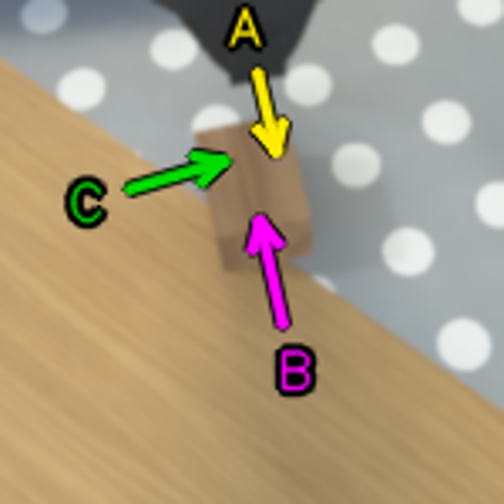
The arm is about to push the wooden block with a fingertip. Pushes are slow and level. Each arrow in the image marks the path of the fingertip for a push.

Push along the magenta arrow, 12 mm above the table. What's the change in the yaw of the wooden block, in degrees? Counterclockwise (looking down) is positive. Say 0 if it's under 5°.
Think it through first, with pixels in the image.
The push goes from (283, 324) to (259, 220).
In the image, it goes mostly up.
The center of mass is at (254, 193). Projected to the push's height, it's at (255, 197).
The push's line passes through the center of mass.
Pushing up, through the center of mass, slides it with almost no turn.
Answer: 0
